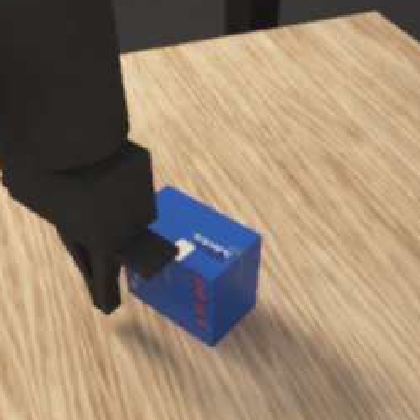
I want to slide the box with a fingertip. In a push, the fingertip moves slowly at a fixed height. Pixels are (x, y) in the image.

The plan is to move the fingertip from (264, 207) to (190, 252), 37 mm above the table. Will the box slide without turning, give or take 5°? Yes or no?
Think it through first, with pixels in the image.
In the image, it goes mostly left.
The center of mass is at (190, 266). Projected to the push's height, it's at (189, 255).
The push's line passes through the center of mass.
Pushing left, through the center of mass, slides it with almost no turn.
Answer: Yes
